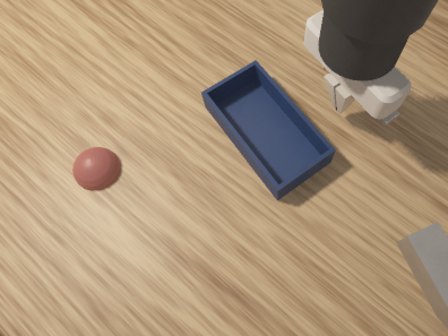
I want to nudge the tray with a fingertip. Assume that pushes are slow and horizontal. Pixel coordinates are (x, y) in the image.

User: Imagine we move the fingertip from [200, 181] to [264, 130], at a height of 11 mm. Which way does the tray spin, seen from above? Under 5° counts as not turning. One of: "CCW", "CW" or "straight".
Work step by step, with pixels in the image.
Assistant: In the image, it goes mostly right.
The center of mass is at [266, 129].
The push's line passes through the center of mass.
Pushing right, through the center of mass, slides it with almost no turn.
Answer: straight
